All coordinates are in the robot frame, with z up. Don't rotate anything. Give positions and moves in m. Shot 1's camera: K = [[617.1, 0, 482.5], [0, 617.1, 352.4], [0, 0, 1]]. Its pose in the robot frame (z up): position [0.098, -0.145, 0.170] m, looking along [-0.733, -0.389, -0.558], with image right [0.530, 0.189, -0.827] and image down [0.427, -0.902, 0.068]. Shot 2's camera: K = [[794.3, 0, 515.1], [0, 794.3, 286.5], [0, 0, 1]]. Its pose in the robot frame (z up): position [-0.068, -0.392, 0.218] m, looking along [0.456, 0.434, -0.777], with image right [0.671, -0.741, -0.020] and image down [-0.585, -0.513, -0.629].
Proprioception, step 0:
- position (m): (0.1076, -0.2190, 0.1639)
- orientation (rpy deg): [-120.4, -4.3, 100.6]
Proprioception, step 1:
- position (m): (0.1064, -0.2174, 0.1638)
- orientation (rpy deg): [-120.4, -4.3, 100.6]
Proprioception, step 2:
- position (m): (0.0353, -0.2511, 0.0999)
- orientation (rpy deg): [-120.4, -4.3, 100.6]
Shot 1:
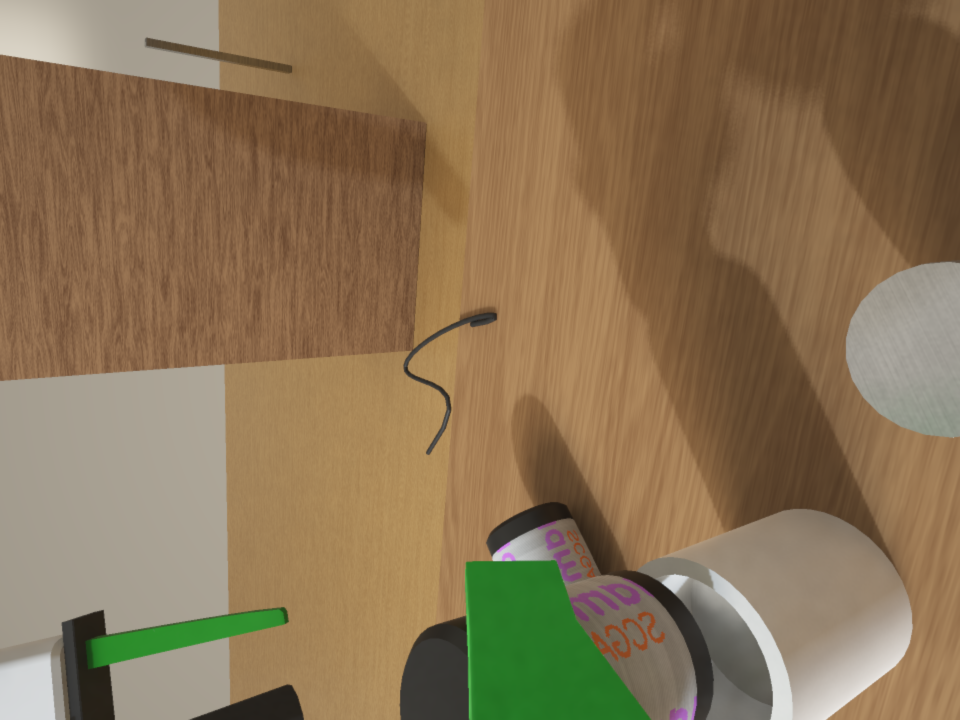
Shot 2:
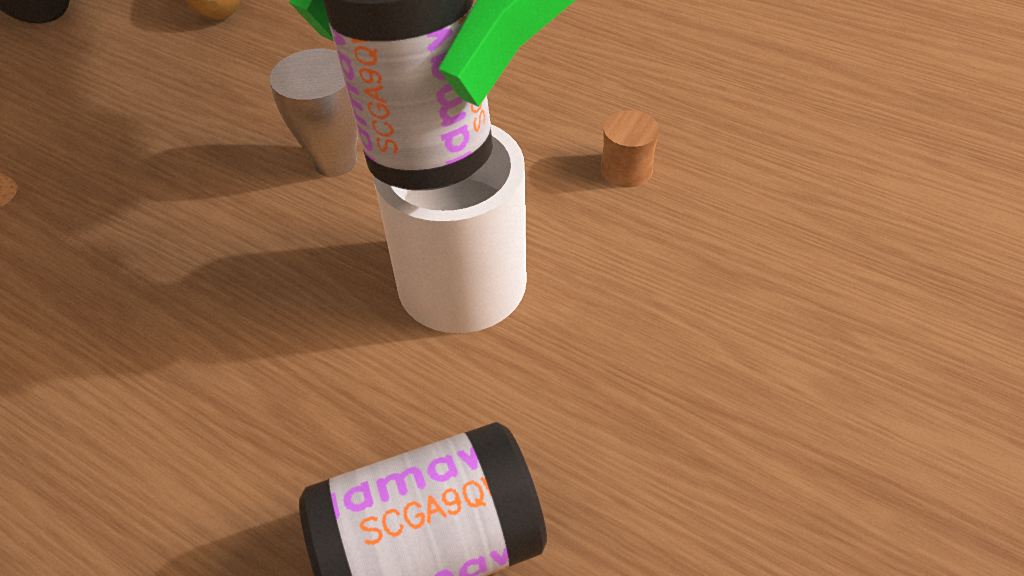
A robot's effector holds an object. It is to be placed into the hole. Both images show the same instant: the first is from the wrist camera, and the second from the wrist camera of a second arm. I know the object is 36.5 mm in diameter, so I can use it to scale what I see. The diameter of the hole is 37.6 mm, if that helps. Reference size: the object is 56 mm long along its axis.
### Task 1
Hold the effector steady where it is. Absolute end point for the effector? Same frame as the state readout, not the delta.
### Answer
(0.0353, -0.2511, 0.0999)

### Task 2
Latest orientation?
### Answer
[-120.4, -4.3, 100.6]
